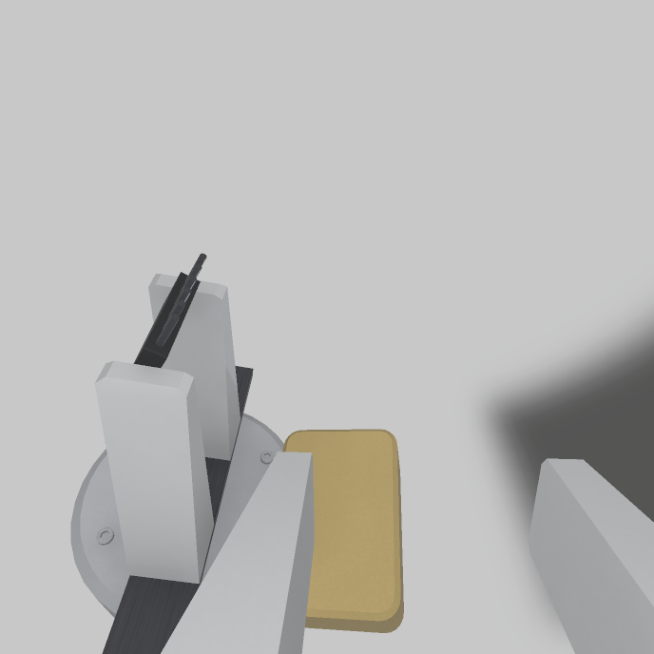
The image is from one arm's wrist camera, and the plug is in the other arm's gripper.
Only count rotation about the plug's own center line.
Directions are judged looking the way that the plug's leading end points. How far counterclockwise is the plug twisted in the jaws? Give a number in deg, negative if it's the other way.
0
